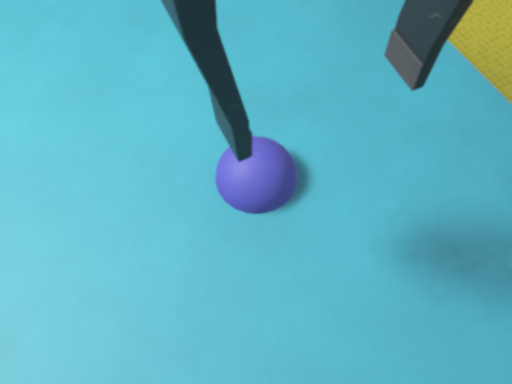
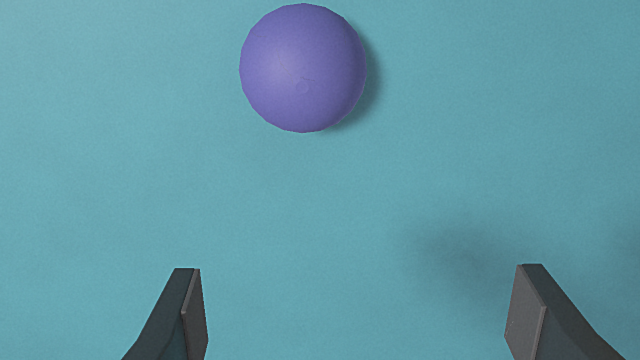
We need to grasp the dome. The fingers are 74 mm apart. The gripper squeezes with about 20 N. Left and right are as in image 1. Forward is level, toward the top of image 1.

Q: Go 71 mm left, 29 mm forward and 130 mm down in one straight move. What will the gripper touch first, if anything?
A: The dome
